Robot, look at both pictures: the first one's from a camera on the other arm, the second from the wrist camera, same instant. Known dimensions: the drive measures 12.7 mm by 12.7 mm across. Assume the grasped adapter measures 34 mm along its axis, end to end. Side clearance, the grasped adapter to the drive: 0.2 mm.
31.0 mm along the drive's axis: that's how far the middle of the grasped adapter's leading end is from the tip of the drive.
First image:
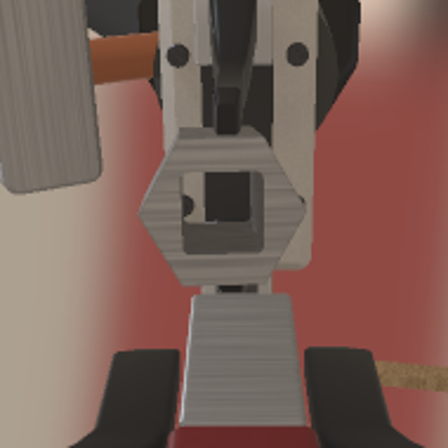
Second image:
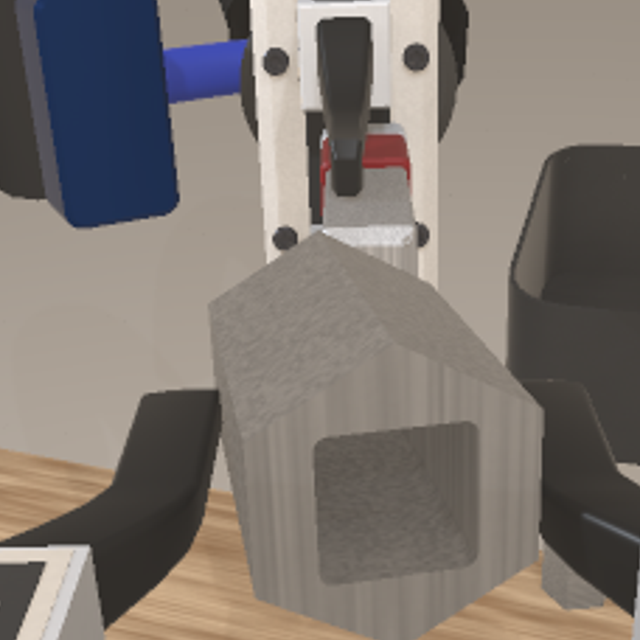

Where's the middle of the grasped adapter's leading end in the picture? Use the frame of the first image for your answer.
[222, 213]
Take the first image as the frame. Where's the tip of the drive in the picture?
[241, 331]
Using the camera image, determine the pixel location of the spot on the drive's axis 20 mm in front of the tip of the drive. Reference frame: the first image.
[241, 272]
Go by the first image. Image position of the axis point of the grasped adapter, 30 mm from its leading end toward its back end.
[217, 191]
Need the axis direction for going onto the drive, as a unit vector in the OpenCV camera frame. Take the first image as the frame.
[-0.01, 0.44, -0.90]
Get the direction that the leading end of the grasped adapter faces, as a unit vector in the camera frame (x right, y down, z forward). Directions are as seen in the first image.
[0.03, 0.26, -0.96]
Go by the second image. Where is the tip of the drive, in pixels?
[370, 277]
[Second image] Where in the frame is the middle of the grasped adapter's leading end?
[323, 353]
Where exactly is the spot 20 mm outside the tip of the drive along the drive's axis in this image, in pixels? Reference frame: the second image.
[373, 336]
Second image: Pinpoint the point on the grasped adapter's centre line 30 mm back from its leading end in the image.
[385, 479]
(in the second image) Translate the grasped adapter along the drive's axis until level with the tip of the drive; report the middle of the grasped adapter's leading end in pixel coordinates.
[327, 257]
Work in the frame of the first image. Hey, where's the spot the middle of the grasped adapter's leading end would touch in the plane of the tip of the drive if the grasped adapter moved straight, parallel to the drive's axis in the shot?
[219, 292]
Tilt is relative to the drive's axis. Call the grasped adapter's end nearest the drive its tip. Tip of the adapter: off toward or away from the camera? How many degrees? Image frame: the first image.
Toward, 11°
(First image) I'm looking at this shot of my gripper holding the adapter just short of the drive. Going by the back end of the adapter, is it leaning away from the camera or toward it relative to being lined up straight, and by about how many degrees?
Away from the camera, 11°
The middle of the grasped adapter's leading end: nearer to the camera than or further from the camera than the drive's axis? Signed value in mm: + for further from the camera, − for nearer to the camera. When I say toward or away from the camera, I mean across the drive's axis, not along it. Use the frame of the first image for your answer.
-5.5
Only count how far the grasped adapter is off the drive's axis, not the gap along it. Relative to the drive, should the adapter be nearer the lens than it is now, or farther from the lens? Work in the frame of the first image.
Farther
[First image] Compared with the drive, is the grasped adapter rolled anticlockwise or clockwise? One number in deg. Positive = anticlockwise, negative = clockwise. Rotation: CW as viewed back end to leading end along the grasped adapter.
0
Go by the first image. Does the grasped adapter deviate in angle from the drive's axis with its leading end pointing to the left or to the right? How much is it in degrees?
Right, 3 degrees
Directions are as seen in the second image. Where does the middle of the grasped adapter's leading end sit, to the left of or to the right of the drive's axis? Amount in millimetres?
Left, 5.7 mm
